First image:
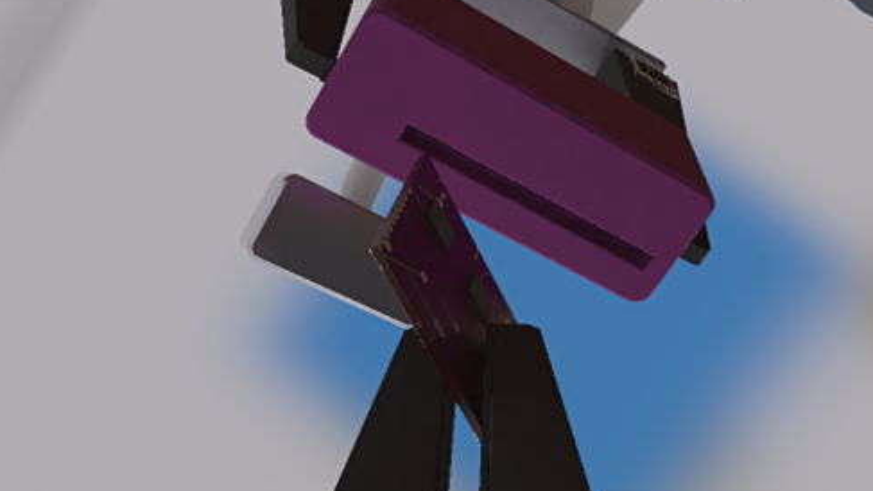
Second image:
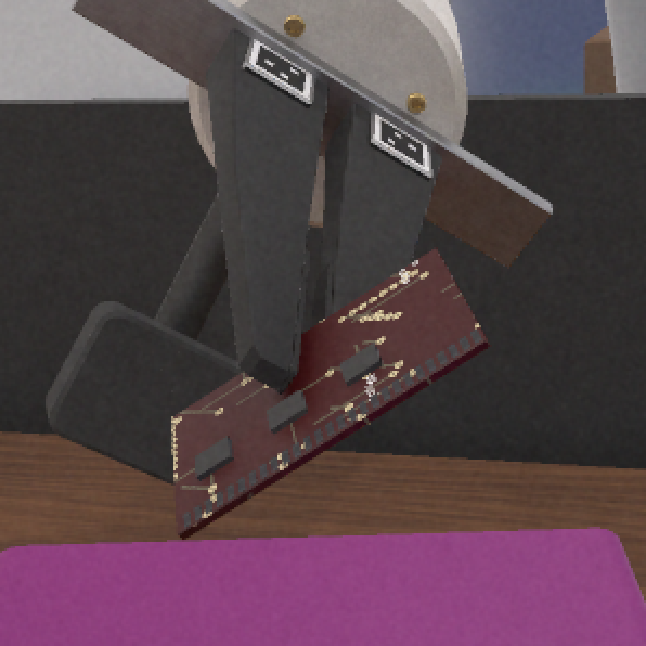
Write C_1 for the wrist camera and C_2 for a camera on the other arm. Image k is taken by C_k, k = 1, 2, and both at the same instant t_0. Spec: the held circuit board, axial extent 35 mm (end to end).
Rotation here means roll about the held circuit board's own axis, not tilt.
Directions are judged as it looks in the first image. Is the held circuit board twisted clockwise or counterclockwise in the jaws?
Counterclockwise

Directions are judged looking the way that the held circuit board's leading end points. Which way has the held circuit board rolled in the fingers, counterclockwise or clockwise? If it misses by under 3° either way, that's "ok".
Counterclockwise

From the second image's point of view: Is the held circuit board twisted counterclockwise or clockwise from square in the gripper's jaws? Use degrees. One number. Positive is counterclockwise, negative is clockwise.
-26

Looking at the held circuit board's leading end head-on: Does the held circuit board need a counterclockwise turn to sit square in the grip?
Yes
